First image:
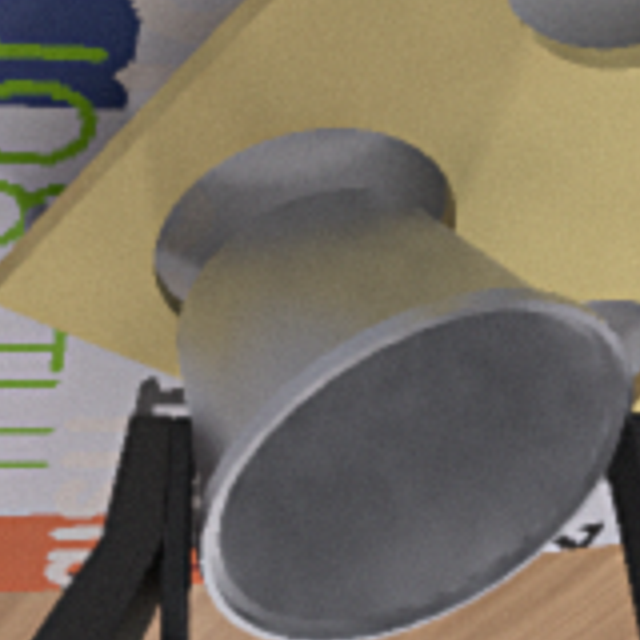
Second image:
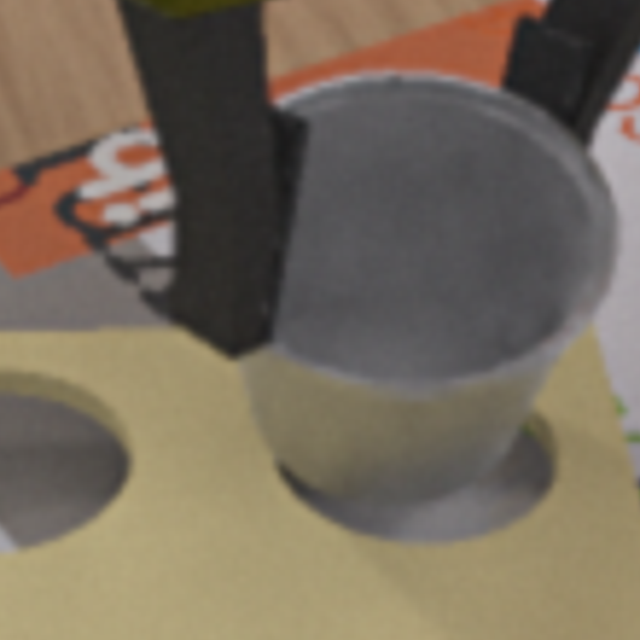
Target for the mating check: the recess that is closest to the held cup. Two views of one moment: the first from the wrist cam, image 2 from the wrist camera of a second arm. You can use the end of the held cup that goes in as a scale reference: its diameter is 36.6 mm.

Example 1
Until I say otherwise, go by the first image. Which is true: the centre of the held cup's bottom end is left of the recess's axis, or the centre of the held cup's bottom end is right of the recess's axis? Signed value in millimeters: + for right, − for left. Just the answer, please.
-1.3

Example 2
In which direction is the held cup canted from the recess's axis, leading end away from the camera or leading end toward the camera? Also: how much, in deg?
6° away

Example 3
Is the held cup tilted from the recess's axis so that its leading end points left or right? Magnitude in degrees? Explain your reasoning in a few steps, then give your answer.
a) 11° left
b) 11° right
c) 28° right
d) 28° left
Leading end at x=316, y=313
30 mm back along its center line: x=423, y=481
If it were straight, that would be at x=377, y=517
The difference has a component of 53.8 px right
At about 9.28 px/mm, that's 53.8 / 9.28 = 5.8 mm
Its tail end leans asin(5.8 / 30) = 11° that way, so its leading end points left
Answer: a

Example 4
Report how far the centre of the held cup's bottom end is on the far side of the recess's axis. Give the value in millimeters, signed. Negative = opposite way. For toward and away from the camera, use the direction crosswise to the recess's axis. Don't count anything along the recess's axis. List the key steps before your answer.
The first image: leading end at x=316, y=313, recess at x=308, y=248
The second image: leading end at x=386, y=395, recess at x=415, y=448
Let g be the gap along the axis, d the offset away from the first image's camera, and s the offset to the right in the first image
s ≈ -1.3 mm
In the first image it looks 8.0 mm out along the axis: 0.74 g + 0.67 d = 8.0
In the second image it looks -4.6 mm across the axis (right is positive): -0.91 d - 0.42 s = -4.6
Solving: g = 5.7 mm, d = 5.7 mm
Answer: 5.7
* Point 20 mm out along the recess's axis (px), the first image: x=346, y=373
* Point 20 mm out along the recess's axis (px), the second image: x=428, y=325
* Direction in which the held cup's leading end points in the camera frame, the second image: [0.02, 0.47, 0.88]
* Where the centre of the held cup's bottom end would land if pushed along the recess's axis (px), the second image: x=383, y=429
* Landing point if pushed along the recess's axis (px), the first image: x=306, y=280
